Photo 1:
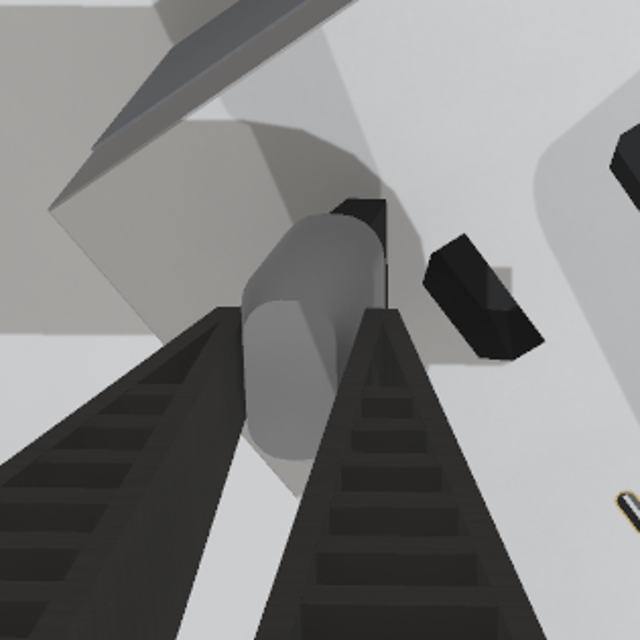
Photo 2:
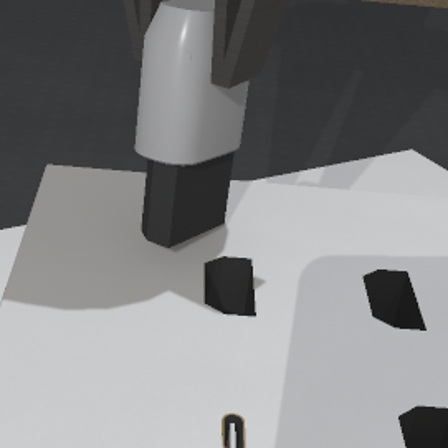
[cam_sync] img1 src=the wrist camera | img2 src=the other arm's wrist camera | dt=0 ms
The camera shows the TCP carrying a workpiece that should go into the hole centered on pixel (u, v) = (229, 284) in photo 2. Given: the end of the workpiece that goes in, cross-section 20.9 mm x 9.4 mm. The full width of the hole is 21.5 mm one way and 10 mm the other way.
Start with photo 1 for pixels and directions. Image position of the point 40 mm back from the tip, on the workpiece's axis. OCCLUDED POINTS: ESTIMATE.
(300, 364)

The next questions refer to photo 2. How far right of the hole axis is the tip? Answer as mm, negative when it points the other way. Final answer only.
-11

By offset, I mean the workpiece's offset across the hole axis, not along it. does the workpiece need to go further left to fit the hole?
no

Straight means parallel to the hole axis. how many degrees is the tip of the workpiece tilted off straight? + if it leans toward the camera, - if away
+8°

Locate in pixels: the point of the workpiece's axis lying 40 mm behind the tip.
(201, 35)

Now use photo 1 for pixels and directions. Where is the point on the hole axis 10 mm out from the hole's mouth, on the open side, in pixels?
(476, 335)

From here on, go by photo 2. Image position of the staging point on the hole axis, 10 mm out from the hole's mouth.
(234, 241)

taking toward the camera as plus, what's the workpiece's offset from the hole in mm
-15 mm

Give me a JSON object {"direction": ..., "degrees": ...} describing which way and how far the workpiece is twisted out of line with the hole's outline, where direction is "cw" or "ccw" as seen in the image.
{"direction": "cw", "degrees": 34}

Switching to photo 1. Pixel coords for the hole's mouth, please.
(478, 304)

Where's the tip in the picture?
(355, 267)

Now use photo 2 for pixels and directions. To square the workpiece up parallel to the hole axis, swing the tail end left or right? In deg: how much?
left, 1°

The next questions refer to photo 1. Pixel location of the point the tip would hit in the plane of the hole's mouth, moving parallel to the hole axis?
(357, 260)

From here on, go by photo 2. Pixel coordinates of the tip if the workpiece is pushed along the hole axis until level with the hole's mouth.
(178, 240)

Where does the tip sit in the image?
(179, 229)

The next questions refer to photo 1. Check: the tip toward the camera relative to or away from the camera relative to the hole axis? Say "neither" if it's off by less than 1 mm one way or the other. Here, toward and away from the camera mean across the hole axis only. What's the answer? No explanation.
toward

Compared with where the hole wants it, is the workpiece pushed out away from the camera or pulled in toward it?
Pulled in
